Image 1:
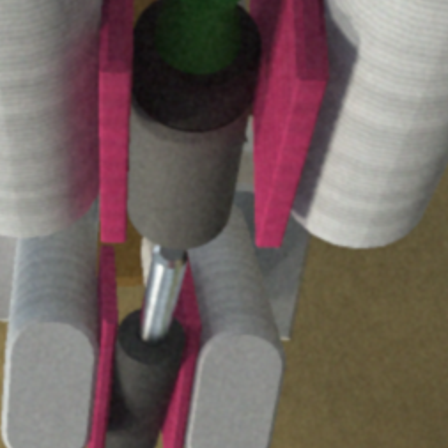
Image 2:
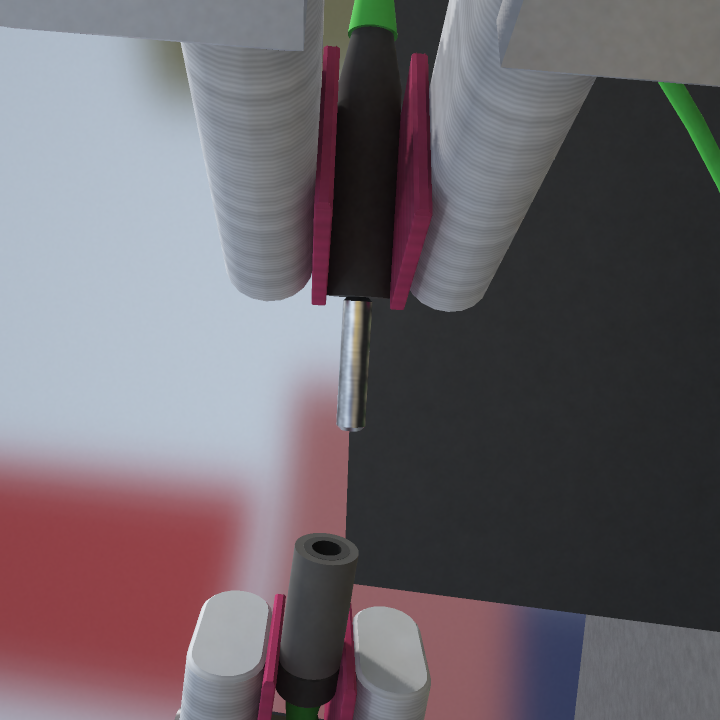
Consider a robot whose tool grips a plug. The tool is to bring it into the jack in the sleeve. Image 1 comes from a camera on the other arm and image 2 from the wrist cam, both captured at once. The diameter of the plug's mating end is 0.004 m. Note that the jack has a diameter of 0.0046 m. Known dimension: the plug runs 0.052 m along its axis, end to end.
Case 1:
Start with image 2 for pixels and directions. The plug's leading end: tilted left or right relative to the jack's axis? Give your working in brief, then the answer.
Leading end at (350, 429)
50 mm back along its center line: (371, 52)
If it were straight, that would be at (411, 38)
The difference has a component of 38.5 px left
At about 7.93 px/mm, that's 38.5 / 7.93 = 4.9 mm
Its back end leans asin(4.9 / 50) = 6° that way, so its leading end points right
Final answer: right
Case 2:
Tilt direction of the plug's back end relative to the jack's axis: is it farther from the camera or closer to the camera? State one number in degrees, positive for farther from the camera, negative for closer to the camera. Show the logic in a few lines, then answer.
If it were straight, the plug would be seen about 72° from end-on
It's seen about 80° from end-on
Its back end leans 80 - 72 = 8° farther from the camera, so its leading end points closer to the camera
Final answer: 8
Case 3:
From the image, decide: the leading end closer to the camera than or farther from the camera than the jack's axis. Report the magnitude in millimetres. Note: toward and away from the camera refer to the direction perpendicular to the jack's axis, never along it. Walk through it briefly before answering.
Image 2: leading end at (350, 429), jack at (326, 548)
Image 1: leading end at (171, 251), jack at (179, 203)
Let g be the gap along the axis, d the offset away from image 2's camera, and s the offset to the right in image 2
s ≈ 0.8 mm
In image 2 it looks 15.8 mm out along the axis: 0.89 g + 0.46 d = 15.8
In image 1 it looks 5.4 mm out along the axis: 0.51 g + 0.85 d - 0.14 s = 5.4
Solving: g = 20.9 mm, d = -6.0 mm
Final answer: 6.0 mm closer
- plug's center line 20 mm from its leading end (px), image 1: (149, 344)
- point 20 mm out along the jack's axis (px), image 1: (168, 296)
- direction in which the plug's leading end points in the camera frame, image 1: [0.15, -0.54, -0.83]
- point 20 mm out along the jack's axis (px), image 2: (346, 423)
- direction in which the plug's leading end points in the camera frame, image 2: [-0.06, 1.00, 0.06]
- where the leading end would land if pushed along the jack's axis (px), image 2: (328, 569)
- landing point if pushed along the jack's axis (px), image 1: (182, 147)
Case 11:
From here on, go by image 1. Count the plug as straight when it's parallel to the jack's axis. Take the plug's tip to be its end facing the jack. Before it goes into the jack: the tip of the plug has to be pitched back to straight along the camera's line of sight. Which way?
Toward the lens
